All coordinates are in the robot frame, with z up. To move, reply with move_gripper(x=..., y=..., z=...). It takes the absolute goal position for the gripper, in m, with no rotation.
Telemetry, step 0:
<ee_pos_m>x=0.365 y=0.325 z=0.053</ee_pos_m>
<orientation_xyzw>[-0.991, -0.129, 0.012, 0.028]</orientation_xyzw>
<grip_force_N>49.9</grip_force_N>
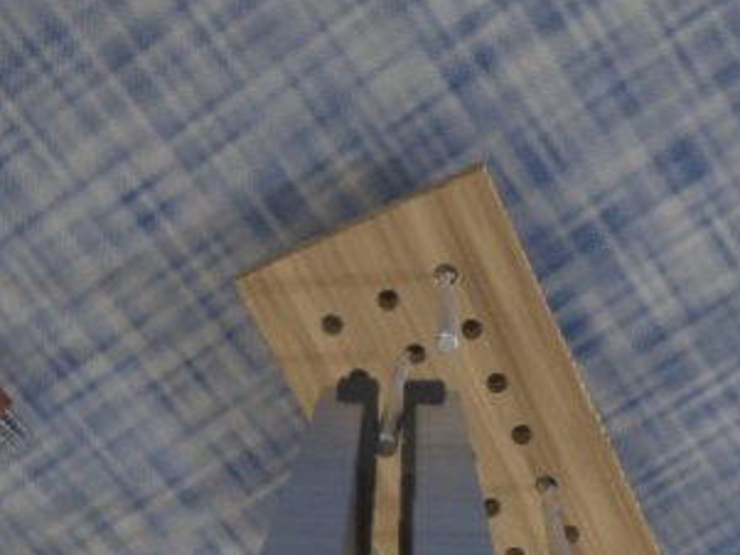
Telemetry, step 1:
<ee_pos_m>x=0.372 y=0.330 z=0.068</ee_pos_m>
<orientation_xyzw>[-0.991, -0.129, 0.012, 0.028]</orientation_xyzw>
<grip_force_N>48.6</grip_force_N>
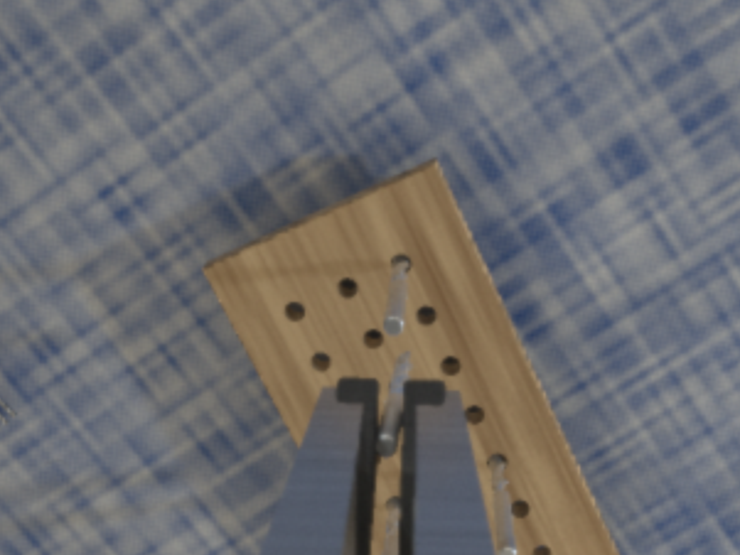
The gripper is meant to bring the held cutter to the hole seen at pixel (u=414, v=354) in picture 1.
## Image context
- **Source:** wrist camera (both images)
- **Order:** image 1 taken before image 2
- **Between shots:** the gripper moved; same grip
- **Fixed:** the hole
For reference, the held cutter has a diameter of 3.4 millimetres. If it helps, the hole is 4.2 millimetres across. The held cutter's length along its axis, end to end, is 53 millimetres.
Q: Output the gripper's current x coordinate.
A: 0.372
